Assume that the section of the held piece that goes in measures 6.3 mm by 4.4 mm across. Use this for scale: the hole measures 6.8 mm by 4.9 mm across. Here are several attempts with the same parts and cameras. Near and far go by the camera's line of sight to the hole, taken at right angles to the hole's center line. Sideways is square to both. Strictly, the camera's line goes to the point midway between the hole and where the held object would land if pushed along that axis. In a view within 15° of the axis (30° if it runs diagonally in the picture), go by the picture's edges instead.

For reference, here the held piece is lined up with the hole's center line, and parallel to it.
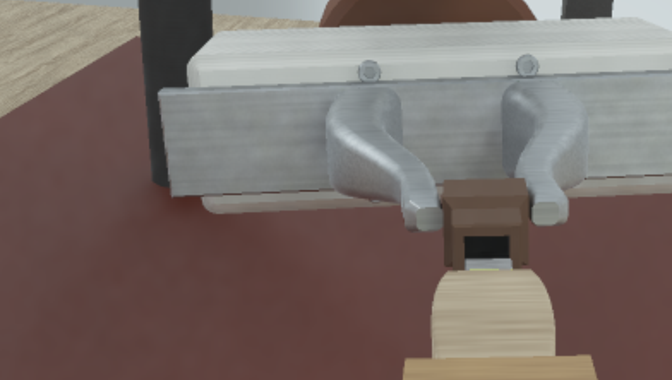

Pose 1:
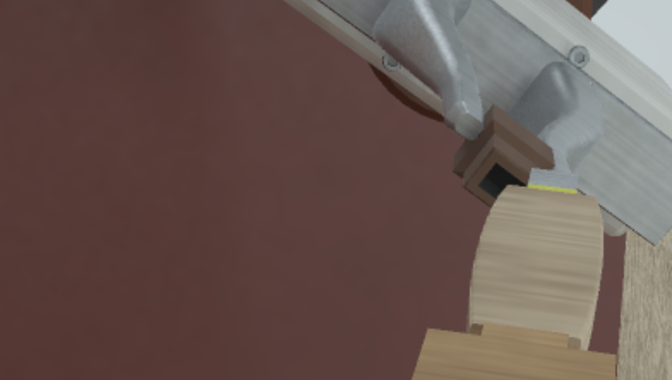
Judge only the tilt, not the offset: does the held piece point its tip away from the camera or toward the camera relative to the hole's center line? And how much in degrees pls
Toward, 9°

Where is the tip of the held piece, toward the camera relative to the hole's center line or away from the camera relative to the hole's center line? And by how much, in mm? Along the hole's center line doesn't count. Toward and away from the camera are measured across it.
Toward, 8 mm

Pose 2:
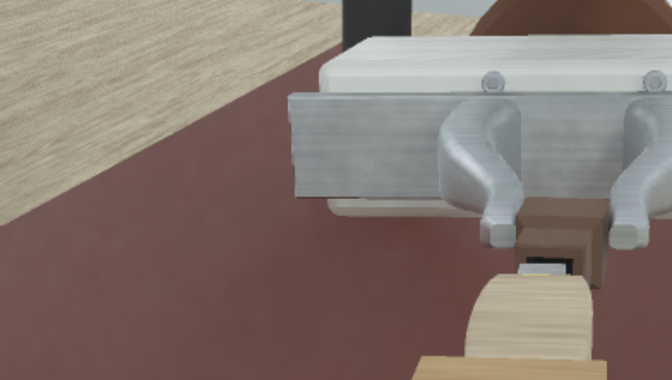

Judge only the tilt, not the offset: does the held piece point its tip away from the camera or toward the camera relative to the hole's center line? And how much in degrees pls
Away, 2°

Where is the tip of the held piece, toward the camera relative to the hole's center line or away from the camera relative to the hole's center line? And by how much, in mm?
Toward, 1 mm

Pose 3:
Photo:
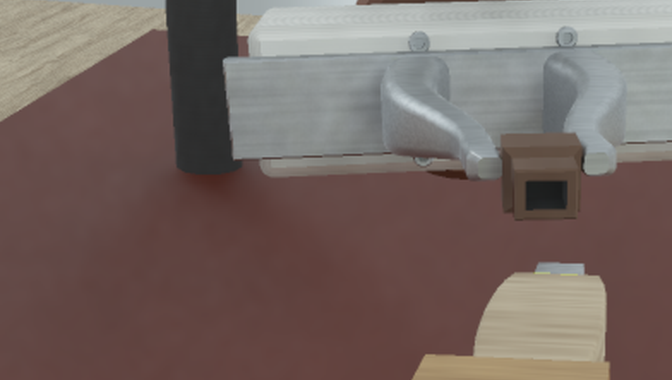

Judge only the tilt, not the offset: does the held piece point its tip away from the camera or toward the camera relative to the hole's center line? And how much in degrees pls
Away, 3°

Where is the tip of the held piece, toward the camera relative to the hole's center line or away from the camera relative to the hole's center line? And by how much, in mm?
Away, 4 mm

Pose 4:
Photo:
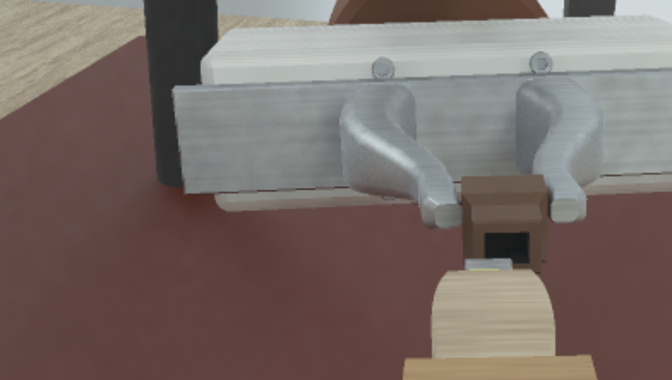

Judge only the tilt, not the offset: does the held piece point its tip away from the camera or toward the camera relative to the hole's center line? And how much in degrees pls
0°

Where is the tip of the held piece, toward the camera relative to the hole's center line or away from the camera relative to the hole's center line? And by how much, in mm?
0 mm

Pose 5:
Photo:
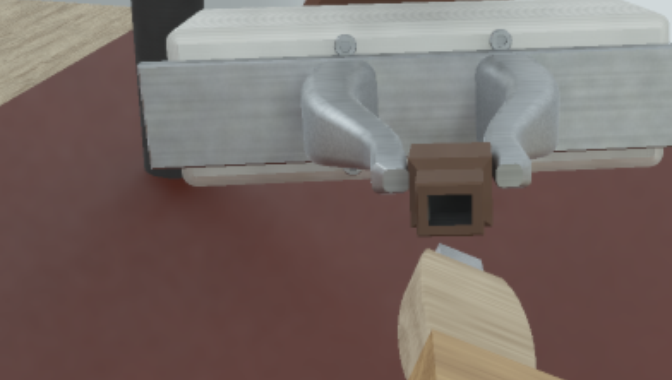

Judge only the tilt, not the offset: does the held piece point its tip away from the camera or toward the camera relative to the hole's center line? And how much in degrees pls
Toward, 1°

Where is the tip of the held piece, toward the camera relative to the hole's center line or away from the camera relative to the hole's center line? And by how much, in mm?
Away, 3 mm

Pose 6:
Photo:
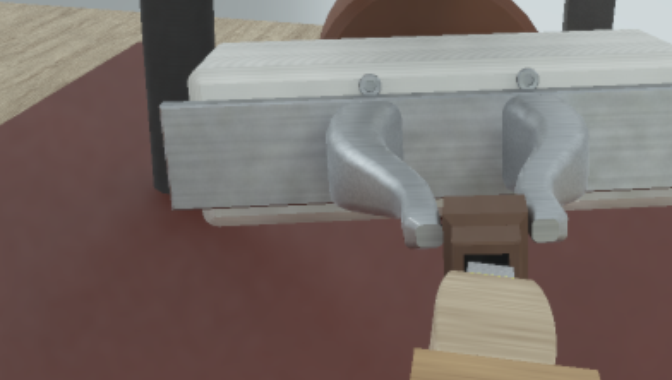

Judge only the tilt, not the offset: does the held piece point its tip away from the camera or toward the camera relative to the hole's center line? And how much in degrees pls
Away, 1°

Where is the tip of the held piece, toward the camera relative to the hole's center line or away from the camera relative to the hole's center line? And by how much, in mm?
Toward, 2 mm

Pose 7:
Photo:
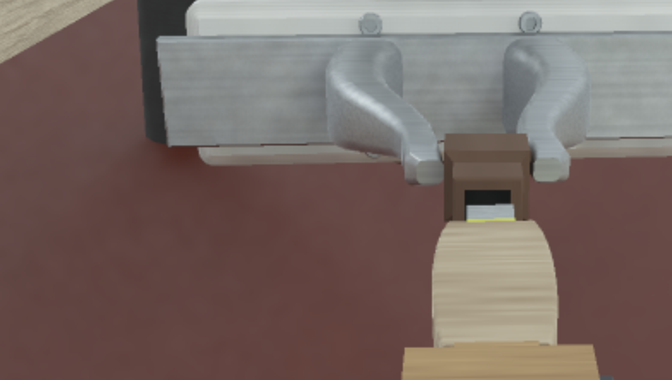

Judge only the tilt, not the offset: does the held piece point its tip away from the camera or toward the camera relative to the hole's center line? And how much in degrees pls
Toward, 5°

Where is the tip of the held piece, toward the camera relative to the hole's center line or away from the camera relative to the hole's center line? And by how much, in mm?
Toward, 2 mm
